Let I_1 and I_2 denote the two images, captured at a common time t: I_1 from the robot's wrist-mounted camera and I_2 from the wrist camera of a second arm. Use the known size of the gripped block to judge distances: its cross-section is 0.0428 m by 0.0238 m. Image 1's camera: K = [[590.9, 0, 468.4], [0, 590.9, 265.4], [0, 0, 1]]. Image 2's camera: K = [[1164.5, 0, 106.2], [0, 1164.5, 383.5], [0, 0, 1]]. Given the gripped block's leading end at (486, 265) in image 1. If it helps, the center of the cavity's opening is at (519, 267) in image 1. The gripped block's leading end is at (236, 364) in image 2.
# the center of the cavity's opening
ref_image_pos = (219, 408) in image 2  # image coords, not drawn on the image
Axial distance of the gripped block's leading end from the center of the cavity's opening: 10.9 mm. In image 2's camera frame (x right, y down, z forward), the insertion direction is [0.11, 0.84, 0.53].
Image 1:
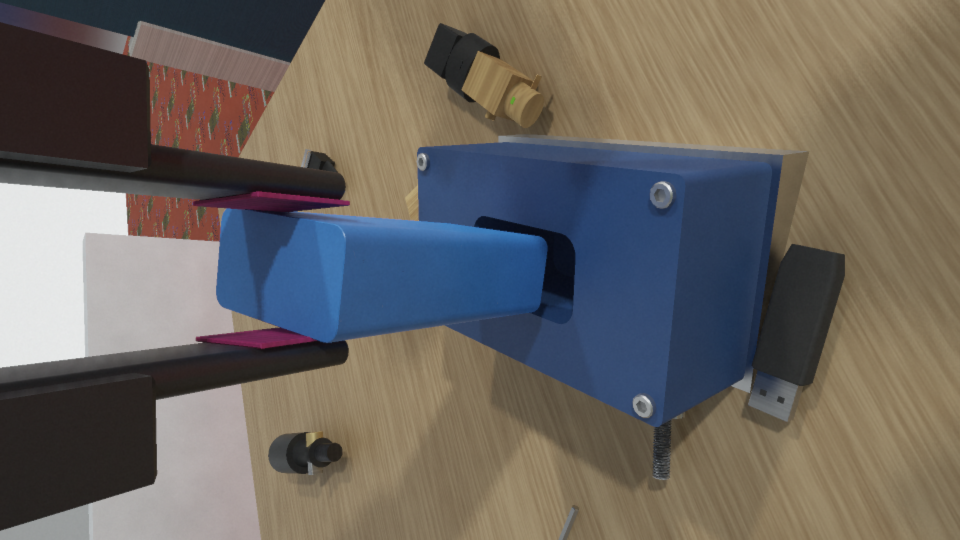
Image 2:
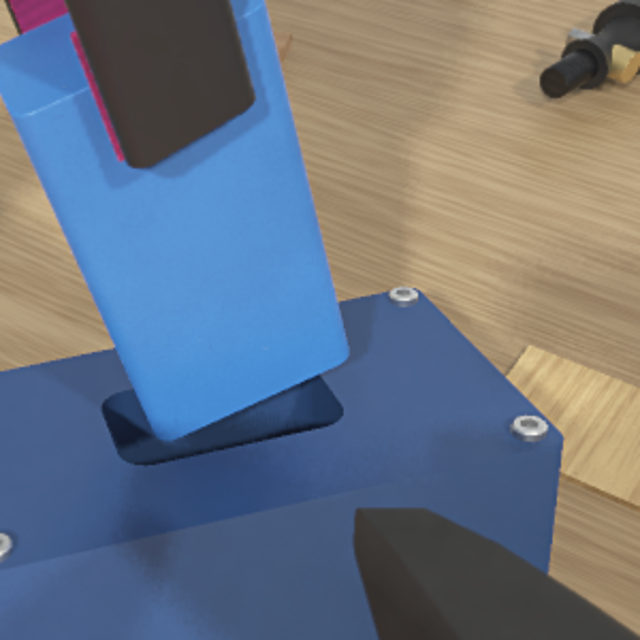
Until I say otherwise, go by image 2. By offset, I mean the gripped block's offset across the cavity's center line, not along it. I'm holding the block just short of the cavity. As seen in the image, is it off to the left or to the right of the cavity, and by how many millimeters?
To the right, 4.2 mm
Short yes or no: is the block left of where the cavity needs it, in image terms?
No
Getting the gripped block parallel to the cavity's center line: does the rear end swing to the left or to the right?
Right
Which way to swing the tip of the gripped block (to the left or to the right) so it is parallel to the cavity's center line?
Left
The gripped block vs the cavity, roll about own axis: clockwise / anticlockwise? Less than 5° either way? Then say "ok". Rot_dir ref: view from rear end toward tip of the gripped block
ok
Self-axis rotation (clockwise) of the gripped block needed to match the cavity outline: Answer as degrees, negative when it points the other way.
2
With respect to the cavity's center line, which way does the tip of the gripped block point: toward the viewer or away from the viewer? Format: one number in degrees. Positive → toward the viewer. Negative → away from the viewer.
-16
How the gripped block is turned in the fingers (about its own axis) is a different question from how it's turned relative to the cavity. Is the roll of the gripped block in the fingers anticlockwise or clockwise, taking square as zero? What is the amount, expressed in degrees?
Clockwise, 10°
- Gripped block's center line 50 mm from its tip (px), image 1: (377, 267)
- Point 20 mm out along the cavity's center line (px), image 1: (472, 278)
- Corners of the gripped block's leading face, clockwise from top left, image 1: (440, 222), (549, 237), (539, 314), (432, 289)
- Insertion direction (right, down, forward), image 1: [0.78, -0.17, 0.60]
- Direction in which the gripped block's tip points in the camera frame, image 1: [0.59, -0.01, 0.81]
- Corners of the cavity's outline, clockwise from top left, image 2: (95, 396), (304, 352), (353, 421), (124, 471)
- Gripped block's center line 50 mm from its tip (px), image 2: (172, 180)
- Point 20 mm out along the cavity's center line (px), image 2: (213, 327)
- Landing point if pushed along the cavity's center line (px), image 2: (239, 408)
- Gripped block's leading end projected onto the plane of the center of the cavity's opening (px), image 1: (511, 260)
